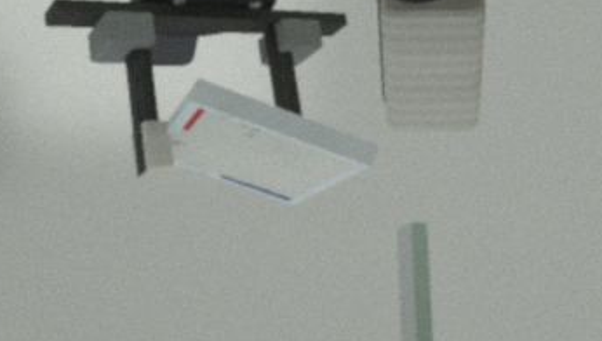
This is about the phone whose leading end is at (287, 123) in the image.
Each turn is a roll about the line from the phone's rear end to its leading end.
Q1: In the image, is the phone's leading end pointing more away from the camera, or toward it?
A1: toward
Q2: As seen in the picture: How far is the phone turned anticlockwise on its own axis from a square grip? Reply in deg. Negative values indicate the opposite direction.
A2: -24
